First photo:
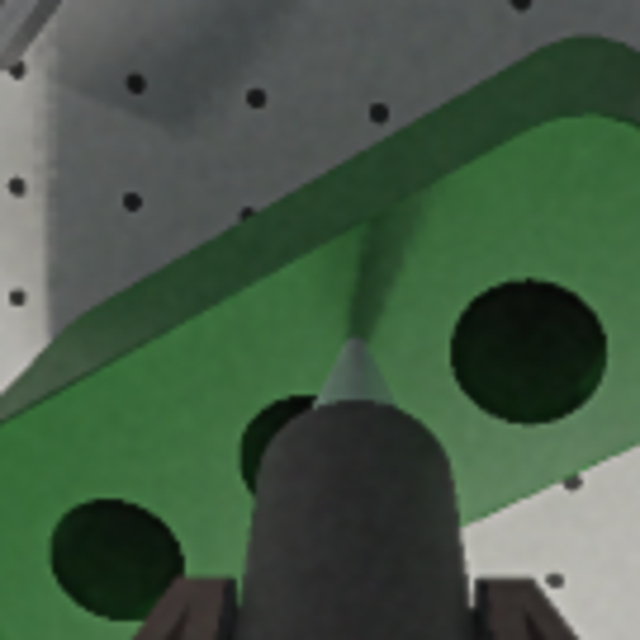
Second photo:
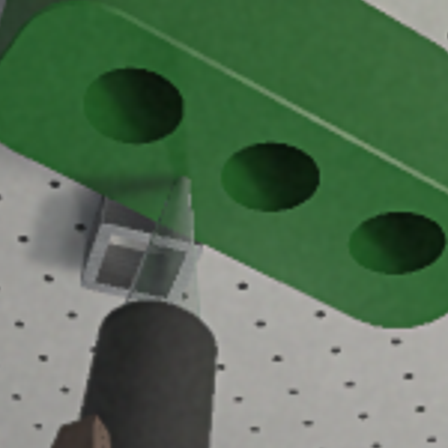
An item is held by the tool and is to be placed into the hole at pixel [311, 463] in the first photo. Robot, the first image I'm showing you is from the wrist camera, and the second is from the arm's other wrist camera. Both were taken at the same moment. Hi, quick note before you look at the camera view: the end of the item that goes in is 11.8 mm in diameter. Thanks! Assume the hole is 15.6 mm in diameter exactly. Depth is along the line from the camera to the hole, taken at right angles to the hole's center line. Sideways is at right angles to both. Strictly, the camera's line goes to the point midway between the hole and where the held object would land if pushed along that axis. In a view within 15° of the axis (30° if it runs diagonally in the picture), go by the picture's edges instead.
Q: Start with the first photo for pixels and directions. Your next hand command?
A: Swing the item's rear end 7° to the left and 4° away from the viewer, pivoting on its tip. Move the item 14.0 mm away from the viewer. Then push it straight in.
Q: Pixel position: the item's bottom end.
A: (355, 348)
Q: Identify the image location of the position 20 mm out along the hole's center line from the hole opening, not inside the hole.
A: (273, 553)
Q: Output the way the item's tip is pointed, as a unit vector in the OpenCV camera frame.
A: [0.00, -0.38, 0.92]
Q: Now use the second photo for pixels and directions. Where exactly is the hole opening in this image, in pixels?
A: (270, 178)
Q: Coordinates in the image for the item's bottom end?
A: (182, 181)
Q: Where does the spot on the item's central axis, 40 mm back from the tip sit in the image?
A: (150, 386)
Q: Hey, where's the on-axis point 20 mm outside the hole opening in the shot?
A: (278, 280)
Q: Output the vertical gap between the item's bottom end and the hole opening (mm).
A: 0.3 mm
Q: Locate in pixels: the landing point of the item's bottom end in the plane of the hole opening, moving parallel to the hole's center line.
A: (182, 180)
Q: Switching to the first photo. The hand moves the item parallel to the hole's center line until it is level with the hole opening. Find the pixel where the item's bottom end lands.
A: (356, 347)
